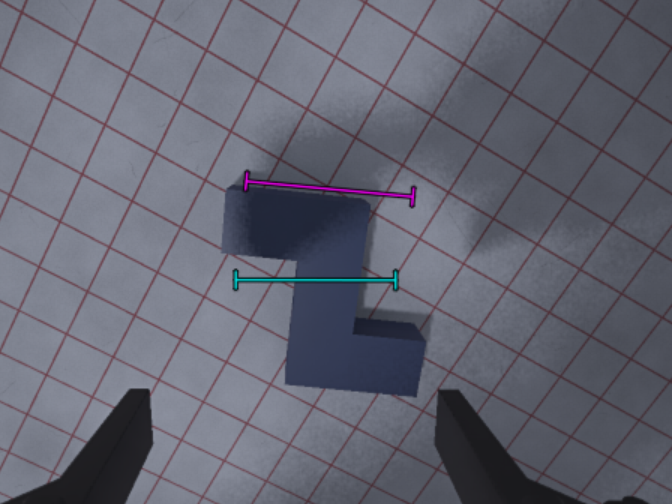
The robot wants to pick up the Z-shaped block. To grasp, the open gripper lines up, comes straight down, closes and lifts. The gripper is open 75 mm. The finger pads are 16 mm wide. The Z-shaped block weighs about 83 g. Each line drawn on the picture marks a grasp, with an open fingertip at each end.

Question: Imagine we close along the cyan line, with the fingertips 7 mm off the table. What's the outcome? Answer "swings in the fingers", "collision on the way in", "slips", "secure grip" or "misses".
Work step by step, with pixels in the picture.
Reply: Open fingertips: (235, 279) and (395, 280)
Way in: clear.
The fingers overlap it by 14 mm from their tips.
Width at the pads: 28 mm
Once gripped, the pads press on it head-on.
Weight: about 83 g
Center of mass: (324, 290), 4 mm horizontally from the middle of where it's gripped
The pads can hold that.
Answer: secure grip
